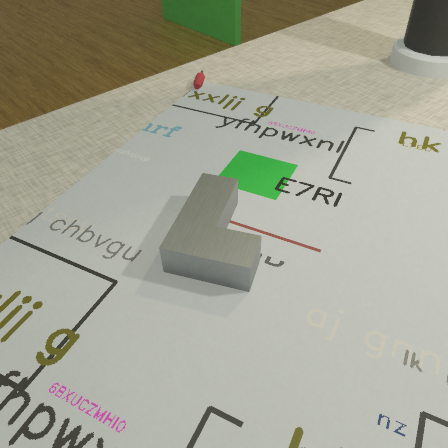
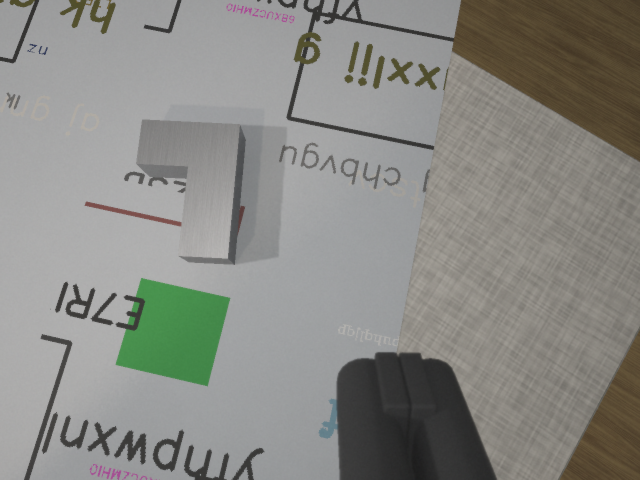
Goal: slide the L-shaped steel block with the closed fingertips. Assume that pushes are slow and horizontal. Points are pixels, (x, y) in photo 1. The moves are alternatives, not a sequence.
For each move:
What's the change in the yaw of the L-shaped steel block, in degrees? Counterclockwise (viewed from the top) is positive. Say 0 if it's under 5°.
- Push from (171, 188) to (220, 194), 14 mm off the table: -32
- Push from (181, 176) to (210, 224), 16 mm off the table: -32
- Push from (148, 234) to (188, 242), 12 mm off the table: 12
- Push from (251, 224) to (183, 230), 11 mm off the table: 37
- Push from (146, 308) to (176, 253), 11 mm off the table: -12
